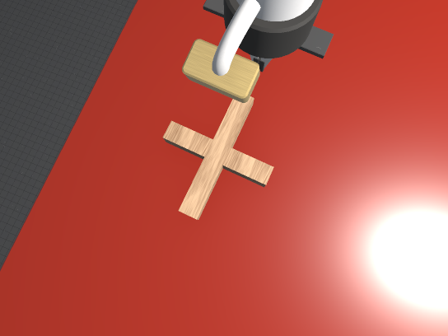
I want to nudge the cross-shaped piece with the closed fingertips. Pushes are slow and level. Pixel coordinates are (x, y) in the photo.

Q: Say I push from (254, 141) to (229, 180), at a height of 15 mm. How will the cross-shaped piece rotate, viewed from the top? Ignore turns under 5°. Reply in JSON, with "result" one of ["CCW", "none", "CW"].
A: {"result": "CW"}
